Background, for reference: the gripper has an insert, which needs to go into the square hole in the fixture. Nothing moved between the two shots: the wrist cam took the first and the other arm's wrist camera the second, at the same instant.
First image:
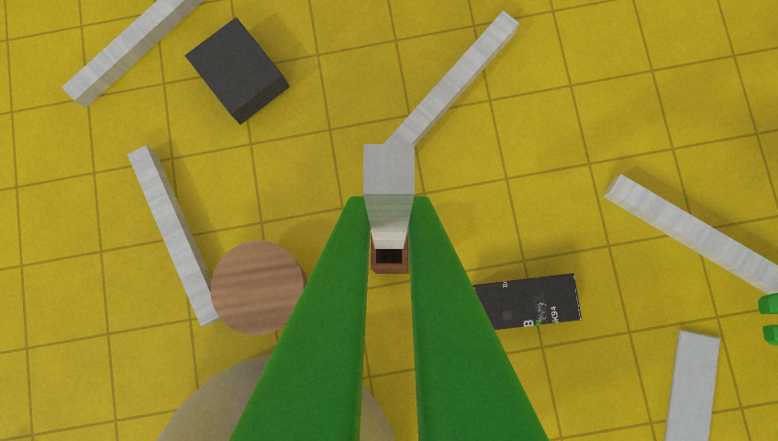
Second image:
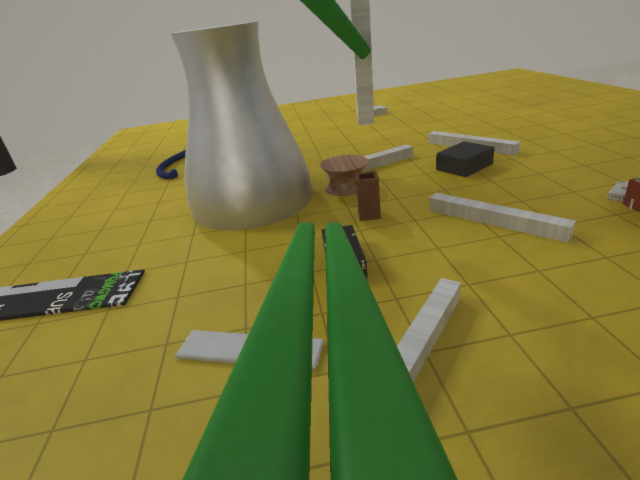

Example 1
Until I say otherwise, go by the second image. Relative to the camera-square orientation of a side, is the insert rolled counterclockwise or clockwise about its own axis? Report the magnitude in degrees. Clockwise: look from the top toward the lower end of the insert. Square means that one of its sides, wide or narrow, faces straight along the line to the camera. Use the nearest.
Can't tell exactly from this view: probably between 9° clockwise and 21° counterclockwise. I'd look again from closer, or from another side.
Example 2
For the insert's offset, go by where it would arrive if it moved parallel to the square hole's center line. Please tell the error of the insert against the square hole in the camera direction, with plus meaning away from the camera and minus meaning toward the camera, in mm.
-2 mm
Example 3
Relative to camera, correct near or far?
Far
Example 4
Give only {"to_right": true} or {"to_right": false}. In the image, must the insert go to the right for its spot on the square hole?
{"to_right": false}
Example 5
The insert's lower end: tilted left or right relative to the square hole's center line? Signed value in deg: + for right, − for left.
-1
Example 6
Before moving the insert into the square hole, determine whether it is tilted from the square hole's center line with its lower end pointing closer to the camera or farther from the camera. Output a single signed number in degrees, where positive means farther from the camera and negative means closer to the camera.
3
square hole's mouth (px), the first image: (388, 250)
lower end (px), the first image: (389, 234)
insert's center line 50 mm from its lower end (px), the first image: (389, 201)
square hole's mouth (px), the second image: (366, 175)
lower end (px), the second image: (365, 122)
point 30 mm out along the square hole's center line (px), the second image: (363, 126)
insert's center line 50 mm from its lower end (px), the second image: (360, 23)
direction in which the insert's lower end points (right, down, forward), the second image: [0.11, 0.84, 0.54]
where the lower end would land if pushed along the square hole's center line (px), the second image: (369, 176)
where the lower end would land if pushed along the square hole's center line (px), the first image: (393, 246)
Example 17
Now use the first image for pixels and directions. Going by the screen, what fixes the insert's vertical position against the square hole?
Bring it lower
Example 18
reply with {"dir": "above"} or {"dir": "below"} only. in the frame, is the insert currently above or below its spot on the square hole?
{"dir": "above"}
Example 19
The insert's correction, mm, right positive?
-2 mm
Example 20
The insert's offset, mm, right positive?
2 mm
